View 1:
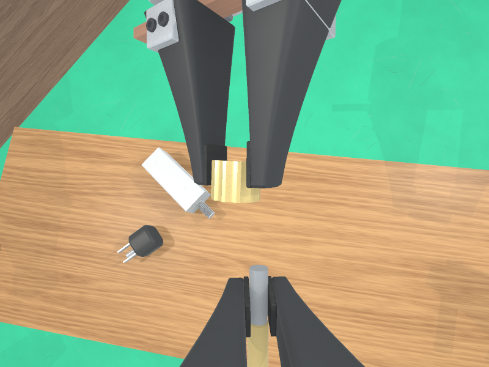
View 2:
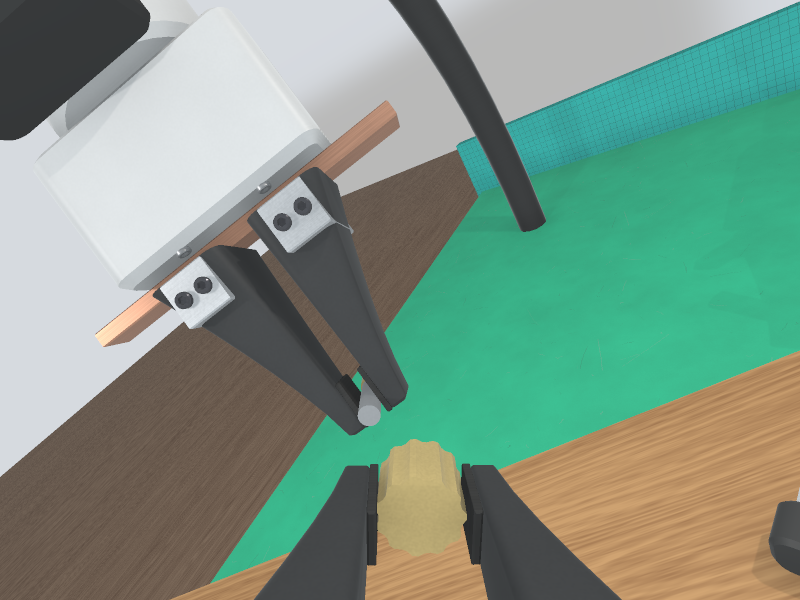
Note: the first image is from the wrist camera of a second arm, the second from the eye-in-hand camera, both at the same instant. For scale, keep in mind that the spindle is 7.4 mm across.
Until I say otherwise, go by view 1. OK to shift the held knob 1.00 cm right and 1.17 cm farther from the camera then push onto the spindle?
No. That move goes the wrong way. Move the held knob 1.00 cm right and 1.17 cm closer to the camera. Then slide it straight on.
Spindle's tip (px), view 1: (258, 267)
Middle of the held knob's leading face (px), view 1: (235, 199)
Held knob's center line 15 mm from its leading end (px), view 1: (236, 164)
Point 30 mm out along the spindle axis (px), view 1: (259, 192)
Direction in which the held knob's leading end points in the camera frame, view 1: [-0.04, 1.00, 0.09]
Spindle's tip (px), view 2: (369, 415)
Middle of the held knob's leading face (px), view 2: (419, 474)
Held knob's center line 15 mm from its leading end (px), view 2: (420, 513)
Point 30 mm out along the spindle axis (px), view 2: (363, 471)
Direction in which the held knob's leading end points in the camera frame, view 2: [0.03, -0.22, 0.97]
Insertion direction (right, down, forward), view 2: [-0.02, -0.23, 0.97]
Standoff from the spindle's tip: 2.62 cm
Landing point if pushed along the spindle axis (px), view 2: (414, 426)
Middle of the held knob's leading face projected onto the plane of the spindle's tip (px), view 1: (235, 258)
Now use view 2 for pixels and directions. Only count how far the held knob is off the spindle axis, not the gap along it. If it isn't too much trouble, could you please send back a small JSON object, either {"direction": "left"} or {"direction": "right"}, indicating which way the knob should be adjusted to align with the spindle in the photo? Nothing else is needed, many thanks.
{"direction": "left"}
